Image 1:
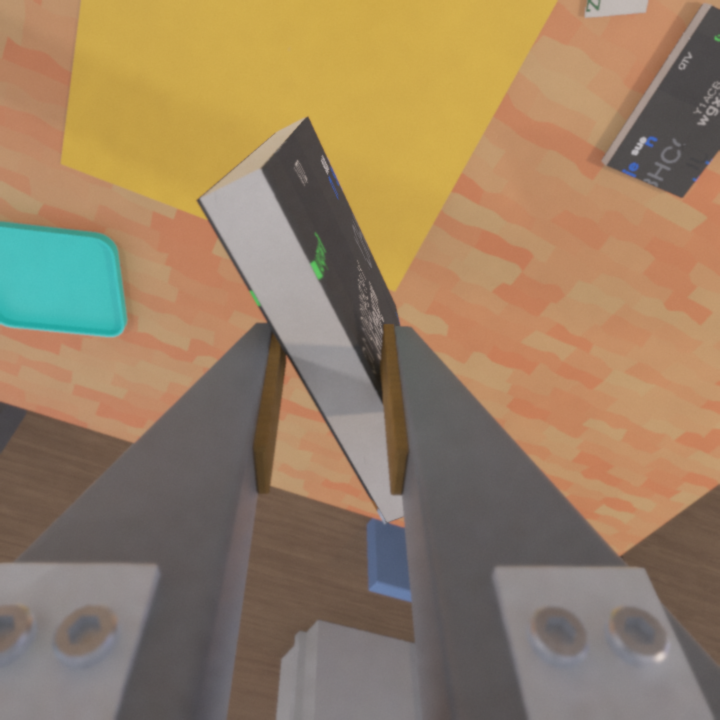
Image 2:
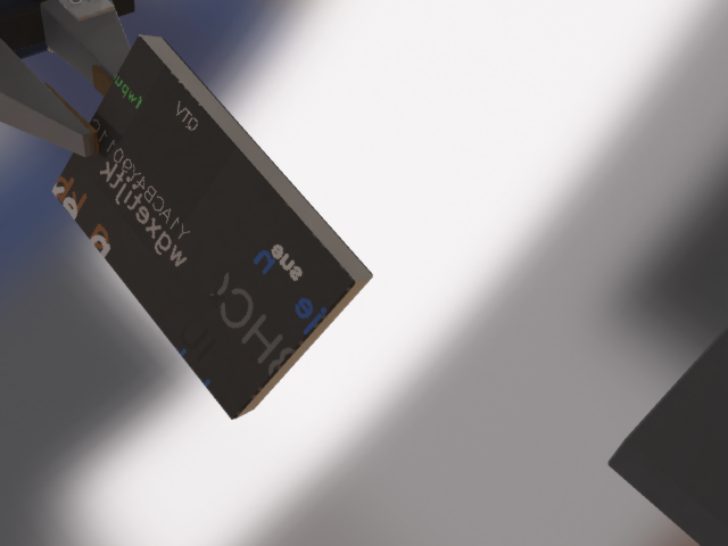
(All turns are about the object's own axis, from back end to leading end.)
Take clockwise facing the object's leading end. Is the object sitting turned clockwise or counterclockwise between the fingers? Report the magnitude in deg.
27 deg clockwise

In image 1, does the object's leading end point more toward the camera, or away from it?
away

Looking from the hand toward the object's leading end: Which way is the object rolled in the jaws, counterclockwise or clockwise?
counterclockwise
